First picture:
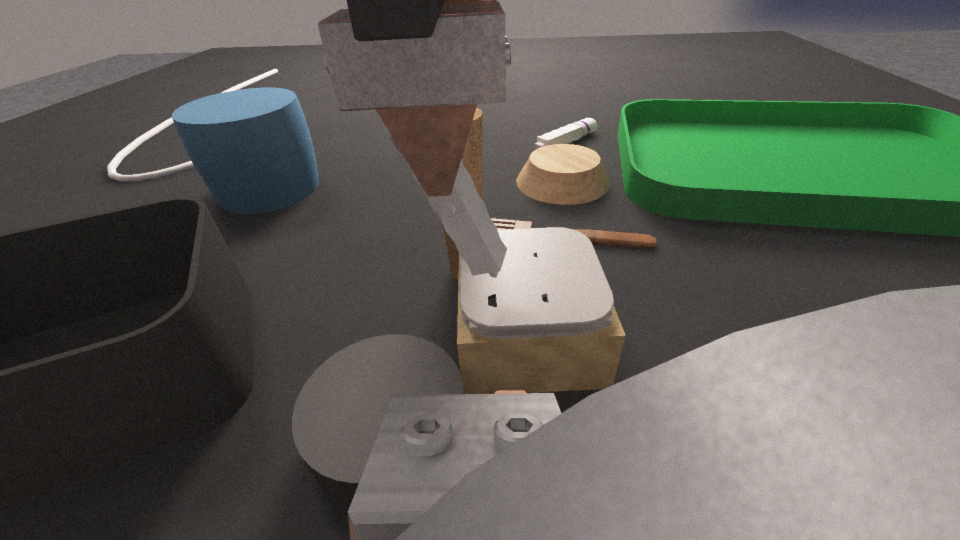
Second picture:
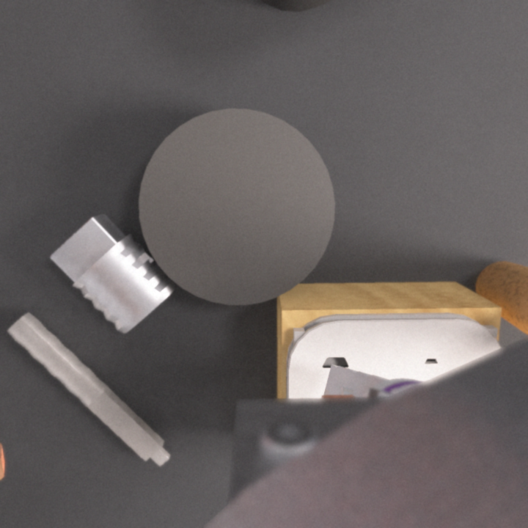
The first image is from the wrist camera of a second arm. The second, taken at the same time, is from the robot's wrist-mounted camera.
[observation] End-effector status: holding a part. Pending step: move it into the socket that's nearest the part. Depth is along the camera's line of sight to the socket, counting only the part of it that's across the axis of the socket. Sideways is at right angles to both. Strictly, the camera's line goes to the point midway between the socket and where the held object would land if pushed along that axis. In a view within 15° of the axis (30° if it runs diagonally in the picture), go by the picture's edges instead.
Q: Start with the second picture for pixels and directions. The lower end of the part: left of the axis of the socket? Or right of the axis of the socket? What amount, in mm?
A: Left, 0.5 mm
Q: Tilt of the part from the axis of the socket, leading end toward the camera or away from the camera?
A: Away
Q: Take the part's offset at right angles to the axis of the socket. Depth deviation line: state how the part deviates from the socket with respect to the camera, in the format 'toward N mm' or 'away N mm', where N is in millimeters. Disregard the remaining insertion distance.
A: away 1.4 mm
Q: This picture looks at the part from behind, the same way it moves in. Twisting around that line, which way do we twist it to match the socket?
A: Counterclockwise.
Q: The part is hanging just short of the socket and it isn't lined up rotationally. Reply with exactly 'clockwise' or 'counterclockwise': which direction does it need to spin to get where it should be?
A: counterclockwise
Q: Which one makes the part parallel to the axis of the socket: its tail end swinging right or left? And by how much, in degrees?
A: Left, 8°
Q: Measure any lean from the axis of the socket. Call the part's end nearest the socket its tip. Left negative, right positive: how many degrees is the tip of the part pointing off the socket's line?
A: -8°
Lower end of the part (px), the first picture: x=495, y=271
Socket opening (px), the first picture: x=492, y=300
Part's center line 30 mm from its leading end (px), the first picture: x=458, y=205
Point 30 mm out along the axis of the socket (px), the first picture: x=489, y=235
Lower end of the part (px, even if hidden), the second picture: x=344, y=390
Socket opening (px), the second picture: x=335, y=362
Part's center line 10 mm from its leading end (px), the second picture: x=353, y=395
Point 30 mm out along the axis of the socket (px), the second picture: x=358, y=418
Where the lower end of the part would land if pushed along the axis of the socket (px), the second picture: x=335, y=367
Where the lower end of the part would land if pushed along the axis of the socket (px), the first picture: x=496, y=300
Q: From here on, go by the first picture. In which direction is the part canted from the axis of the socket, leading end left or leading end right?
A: Right
